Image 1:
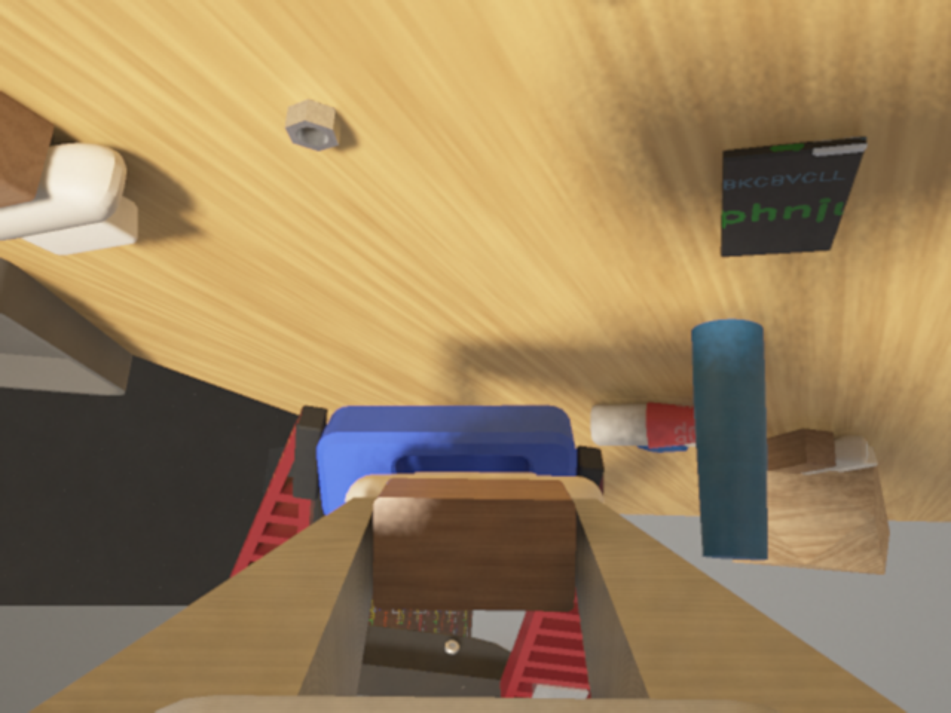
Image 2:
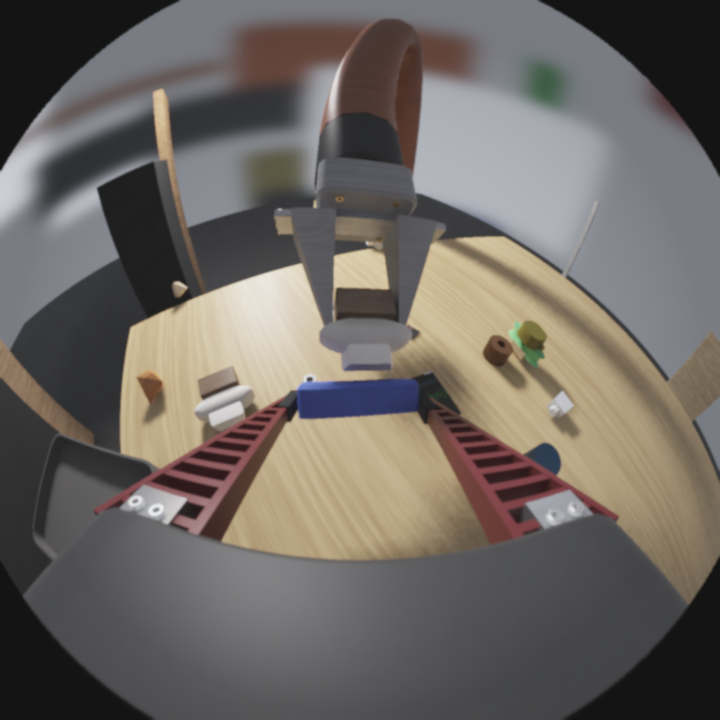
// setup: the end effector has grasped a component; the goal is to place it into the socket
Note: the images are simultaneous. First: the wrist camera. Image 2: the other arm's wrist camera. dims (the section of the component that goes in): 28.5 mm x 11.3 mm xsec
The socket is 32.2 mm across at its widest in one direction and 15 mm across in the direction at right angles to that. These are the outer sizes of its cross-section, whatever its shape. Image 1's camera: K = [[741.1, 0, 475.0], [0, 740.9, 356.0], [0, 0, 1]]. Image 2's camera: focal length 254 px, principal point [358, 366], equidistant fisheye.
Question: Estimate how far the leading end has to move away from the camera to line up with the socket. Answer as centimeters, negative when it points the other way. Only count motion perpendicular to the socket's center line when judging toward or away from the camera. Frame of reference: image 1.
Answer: +0.17

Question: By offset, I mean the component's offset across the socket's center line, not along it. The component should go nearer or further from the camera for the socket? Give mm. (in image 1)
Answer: Further, 1.7 mm.

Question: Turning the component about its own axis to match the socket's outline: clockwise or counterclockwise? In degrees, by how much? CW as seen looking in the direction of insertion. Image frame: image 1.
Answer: counterclockwise, 1 degree

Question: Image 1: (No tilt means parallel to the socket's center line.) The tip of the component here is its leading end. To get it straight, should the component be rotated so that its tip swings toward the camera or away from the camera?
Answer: Toward the camera
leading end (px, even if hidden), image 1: [475, 496]
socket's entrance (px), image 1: [462, 484]
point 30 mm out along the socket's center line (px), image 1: [456, 566]
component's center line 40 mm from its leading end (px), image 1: [474, 544]
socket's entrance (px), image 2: [364, 381]
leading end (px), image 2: [369, 367]
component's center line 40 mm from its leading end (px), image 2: [363, 305]
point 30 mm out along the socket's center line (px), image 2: [362, 324]
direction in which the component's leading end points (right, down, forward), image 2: [0.07, 0.93, -0.35]
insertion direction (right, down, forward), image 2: [0.03, 1.00, 0.01]
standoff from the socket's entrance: 0.71 cm
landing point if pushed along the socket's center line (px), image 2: [369, 380]
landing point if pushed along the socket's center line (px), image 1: [476, 479]

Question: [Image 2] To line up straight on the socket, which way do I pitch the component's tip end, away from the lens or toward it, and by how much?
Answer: Away from the lens, 21°

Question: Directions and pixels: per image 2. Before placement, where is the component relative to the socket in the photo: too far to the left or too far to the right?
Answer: It's too far to the right.
